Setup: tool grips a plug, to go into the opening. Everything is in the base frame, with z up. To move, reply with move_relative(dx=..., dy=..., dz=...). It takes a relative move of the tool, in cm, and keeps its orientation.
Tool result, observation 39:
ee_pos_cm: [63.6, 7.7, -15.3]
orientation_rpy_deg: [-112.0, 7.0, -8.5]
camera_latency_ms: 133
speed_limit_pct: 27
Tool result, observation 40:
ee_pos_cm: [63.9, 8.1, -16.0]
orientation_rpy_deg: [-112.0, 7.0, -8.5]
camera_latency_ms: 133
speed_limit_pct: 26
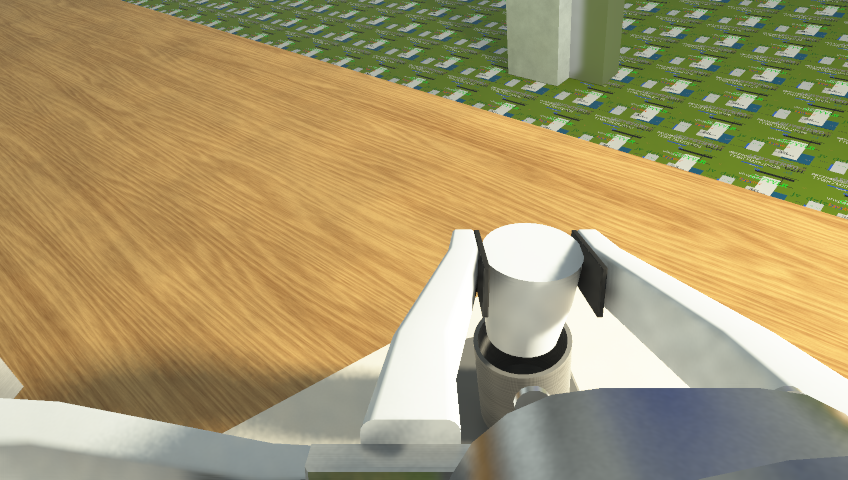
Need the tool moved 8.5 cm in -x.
move_relative(dx=-8.5, dy=0.0, dz=0.0)
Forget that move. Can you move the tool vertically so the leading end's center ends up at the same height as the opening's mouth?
move_relative(dx=0.0, dy=0.0, dz=-0.3)
